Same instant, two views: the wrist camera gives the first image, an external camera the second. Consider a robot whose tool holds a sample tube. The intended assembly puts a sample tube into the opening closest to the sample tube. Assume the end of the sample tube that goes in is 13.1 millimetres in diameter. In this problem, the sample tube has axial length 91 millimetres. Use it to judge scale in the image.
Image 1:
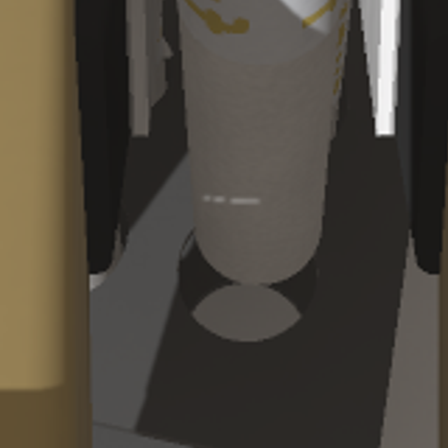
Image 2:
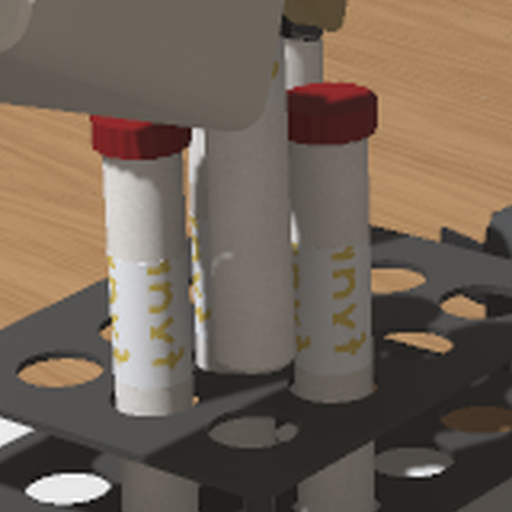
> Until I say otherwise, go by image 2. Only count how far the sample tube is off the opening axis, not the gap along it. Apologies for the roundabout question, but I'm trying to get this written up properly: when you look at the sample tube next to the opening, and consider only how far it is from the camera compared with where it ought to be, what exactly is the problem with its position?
It's too close to the camera
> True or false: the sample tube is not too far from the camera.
True
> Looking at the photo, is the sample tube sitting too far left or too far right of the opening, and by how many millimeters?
Too far right, 0.8 mm
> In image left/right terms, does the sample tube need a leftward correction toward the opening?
Yes
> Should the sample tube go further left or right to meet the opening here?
left
